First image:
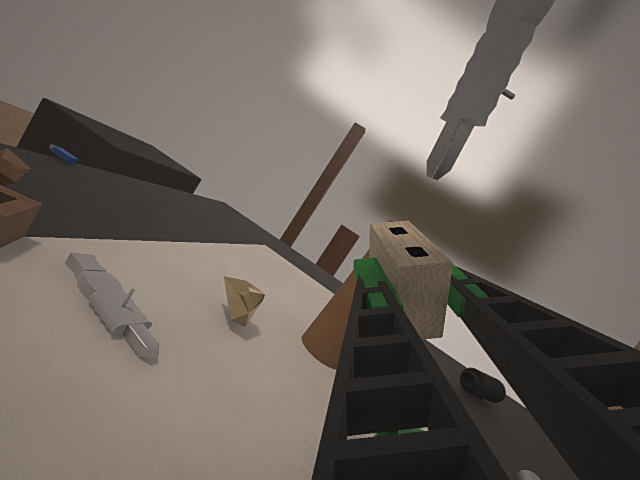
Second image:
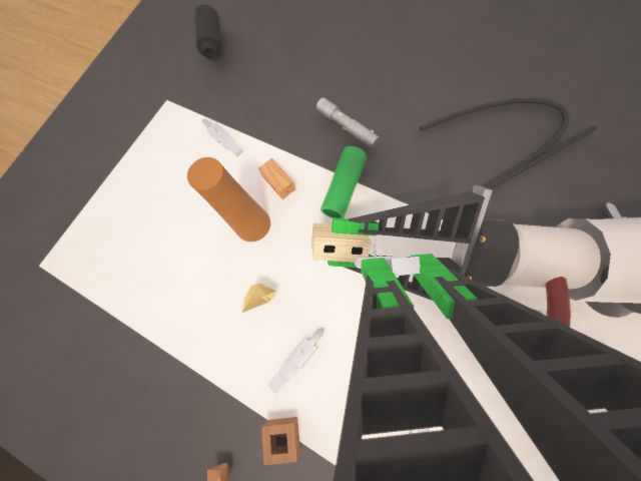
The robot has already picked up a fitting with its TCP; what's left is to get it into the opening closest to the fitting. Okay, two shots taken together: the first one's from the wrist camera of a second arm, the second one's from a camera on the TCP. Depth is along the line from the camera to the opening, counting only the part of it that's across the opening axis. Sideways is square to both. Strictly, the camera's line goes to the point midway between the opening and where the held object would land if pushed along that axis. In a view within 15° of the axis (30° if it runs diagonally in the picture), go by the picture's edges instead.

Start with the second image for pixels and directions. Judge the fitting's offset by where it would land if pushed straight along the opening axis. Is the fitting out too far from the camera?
No
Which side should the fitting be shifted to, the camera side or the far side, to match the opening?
The far side, 4.2 mm.
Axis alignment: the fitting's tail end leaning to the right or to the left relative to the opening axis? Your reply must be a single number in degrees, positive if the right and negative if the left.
+11
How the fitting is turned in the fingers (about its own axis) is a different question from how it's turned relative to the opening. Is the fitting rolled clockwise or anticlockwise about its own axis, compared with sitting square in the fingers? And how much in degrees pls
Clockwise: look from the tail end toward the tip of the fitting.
0°
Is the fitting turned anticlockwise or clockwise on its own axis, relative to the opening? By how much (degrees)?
Anticlockwise, 9°
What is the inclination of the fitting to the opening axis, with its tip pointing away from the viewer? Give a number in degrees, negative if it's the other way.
+23
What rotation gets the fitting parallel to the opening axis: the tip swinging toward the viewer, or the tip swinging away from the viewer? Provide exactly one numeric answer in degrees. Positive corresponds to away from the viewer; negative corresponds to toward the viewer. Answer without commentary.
-23
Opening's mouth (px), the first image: (416, 251)
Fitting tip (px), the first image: (431, 178)
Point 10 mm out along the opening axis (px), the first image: (418, 225)
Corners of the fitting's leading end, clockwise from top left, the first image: (425, 175), (431, 178), (437, 180), (431, 178)
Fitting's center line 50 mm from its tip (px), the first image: (519, 8)
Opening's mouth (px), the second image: (357, 250)
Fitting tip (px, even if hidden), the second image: (362, 261)
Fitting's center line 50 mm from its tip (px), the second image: (385, 263)
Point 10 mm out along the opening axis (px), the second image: (359, 256)
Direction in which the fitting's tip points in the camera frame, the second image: [-0.08, 0.05, 1.00]
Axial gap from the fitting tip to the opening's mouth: 25.8 mm
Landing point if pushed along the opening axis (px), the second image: (355, 245)
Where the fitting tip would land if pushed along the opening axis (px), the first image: (425, 248)
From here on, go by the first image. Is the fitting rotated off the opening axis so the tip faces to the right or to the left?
Left
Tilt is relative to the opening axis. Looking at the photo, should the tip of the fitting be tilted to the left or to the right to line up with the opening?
To the right.
